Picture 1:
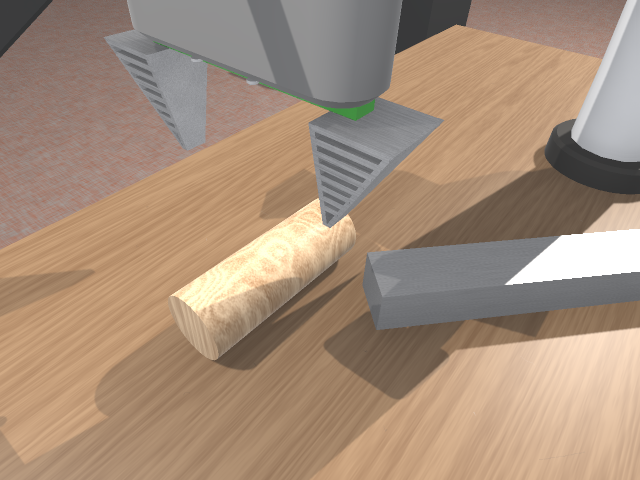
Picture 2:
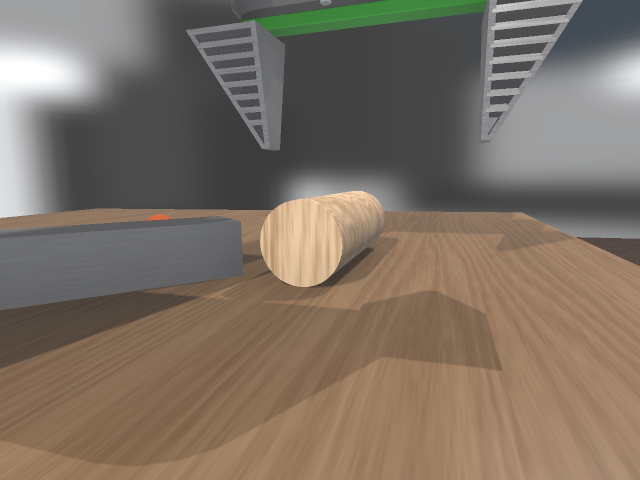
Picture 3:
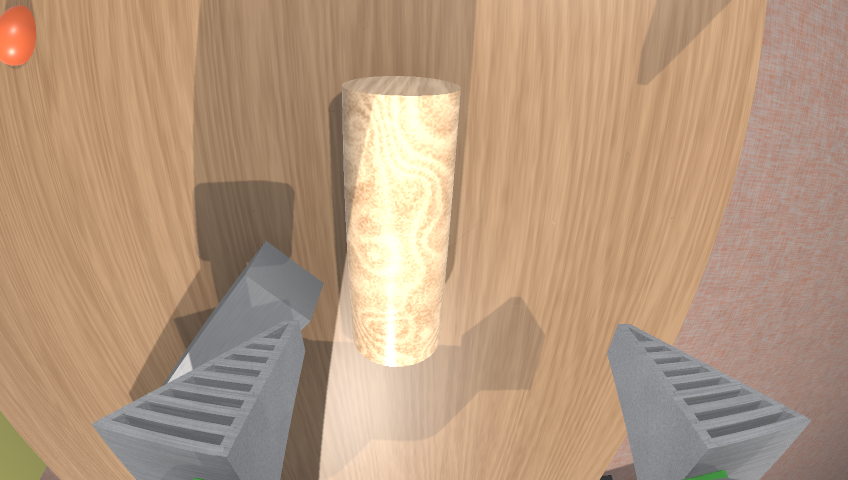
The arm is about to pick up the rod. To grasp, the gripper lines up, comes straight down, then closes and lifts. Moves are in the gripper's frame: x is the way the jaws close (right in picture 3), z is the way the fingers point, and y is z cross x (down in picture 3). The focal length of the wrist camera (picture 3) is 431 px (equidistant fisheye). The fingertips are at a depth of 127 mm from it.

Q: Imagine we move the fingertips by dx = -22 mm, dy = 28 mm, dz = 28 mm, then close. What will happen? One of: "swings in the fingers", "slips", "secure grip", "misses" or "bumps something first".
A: slips

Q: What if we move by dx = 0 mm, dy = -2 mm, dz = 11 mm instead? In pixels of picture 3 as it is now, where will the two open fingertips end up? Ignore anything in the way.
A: (309, 309) and (602, 313)

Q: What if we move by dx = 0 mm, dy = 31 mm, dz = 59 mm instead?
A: (342, 299) and (553, 302)

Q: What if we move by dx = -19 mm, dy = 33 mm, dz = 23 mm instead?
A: (283, 355) and (528, 363)

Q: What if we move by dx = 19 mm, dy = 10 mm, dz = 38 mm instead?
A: (377, 291) and (617, 293)

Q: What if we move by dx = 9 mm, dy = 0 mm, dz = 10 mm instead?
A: (335, 316) and (625, 318)
